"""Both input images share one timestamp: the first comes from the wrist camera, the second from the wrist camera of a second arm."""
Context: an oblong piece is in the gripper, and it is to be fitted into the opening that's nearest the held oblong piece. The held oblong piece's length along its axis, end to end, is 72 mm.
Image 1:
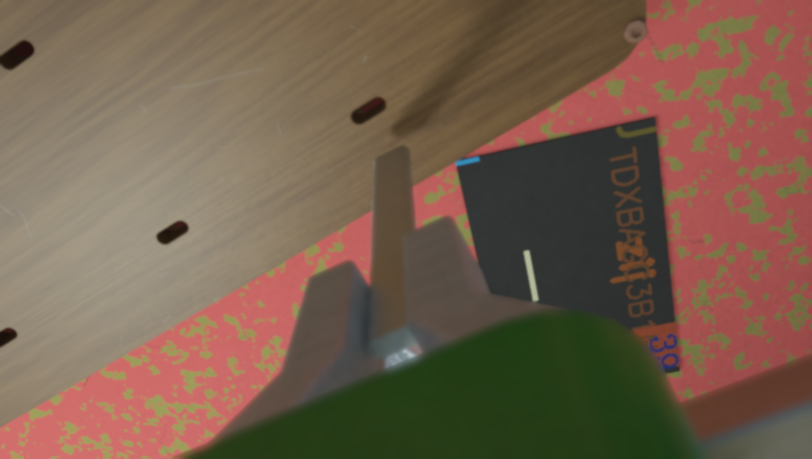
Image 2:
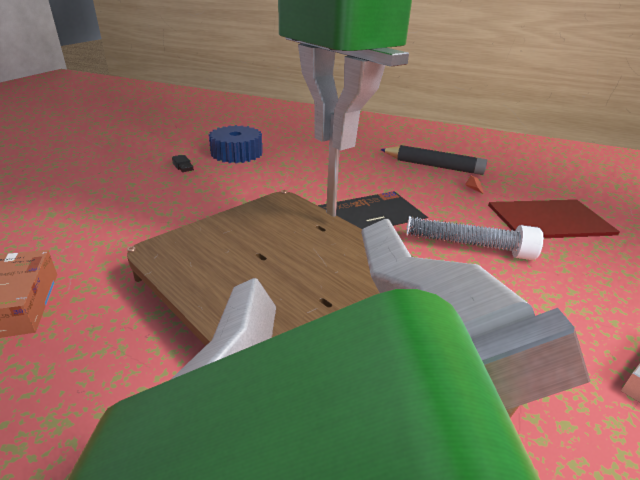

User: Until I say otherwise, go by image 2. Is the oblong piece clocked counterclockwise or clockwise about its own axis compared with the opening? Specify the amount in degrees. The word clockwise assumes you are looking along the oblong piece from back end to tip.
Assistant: Clockwise, 6 degrees
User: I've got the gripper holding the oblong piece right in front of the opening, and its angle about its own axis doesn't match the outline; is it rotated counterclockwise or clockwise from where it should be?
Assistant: It's rotated 6° clockwise from where it should be.
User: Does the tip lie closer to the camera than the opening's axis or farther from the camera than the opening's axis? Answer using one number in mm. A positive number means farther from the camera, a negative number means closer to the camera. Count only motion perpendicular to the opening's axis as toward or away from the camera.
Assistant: 7.2
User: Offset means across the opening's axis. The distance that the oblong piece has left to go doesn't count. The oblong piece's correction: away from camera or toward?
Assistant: Toward the camera.
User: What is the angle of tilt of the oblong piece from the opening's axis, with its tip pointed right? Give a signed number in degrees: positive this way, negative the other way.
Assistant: 1
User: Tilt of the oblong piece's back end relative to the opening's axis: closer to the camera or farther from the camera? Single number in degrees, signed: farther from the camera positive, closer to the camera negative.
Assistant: 1
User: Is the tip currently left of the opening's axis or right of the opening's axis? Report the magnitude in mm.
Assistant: Right, 6.8 mm
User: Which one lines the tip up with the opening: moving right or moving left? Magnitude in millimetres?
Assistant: Left, 6.8 mm
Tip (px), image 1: (391, 157)
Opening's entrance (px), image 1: (368, 110)
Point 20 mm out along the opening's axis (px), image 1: (365, 142)
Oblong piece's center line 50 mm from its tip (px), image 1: (394, 267)
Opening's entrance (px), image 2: (320, 228)
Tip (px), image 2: (330, 213)
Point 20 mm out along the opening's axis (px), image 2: (321, 203)
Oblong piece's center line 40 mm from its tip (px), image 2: (333, 161)
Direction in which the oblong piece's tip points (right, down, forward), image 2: [-0.03, 0.84, 0.54]
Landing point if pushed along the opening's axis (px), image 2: (330, 223)
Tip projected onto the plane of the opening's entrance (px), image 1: (391, 144)
